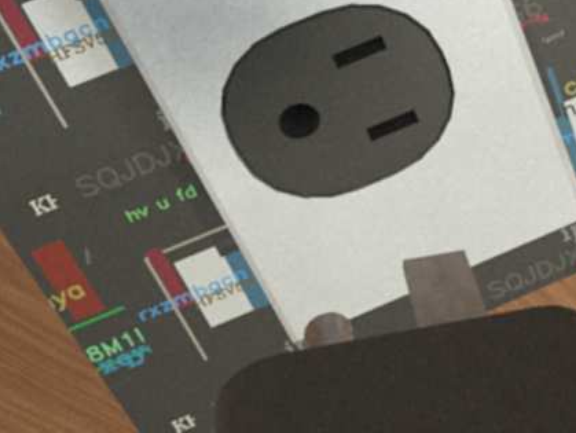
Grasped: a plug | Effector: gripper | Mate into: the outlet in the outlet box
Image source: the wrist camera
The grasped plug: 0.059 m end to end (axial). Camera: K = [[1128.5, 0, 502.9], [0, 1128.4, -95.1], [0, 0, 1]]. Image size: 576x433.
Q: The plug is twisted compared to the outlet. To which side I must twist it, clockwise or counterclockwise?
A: Counterclockwise
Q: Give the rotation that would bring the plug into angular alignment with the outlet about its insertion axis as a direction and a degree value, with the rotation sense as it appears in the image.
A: anticlockwise 19 deg
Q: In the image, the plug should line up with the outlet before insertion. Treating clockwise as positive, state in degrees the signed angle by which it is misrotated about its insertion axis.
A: +19°
